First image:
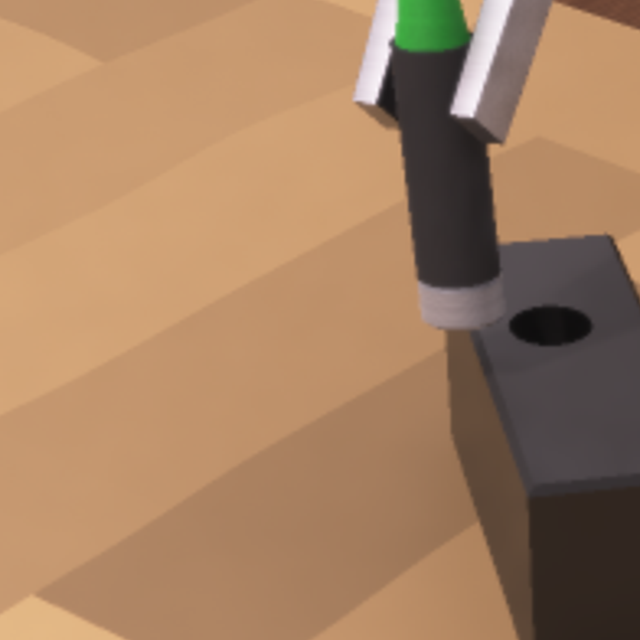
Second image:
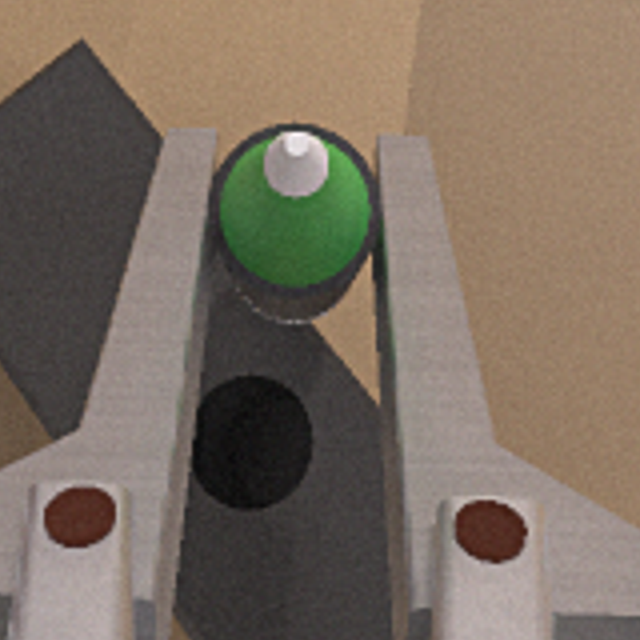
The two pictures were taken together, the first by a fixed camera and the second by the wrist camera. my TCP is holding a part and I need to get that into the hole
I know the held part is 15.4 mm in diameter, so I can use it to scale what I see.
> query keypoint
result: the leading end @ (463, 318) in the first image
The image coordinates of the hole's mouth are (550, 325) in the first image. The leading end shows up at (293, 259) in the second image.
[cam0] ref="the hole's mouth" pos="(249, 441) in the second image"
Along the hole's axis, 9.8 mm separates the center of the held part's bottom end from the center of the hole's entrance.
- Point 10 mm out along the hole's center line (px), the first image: (548, 278)
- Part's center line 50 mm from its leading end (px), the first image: (433, 49)
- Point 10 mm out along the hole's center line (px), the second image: (238, 437)
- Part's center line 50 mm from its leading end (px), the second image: (294, 211)
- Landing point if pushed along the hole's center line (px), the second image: (301, 272)
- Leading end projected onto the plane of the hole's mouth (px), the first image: (466, 364)
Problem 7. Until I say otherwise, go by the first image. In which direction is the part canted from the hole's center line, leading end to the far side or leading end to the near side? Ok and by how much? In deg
Near side, 7°
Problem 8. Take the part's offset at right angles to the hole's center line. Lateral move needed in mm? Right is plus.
16.1 mm
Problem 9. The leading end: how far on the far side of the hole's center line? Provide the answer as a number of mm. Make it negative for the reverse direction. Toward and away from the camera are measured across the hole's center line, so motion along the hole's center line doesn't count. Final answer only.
-14.5
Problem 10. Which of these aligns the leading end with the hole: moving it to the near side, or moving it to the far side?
Far side
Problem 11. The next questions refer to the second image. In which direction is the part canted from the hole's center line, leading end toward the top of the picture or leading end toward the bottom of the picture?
Up
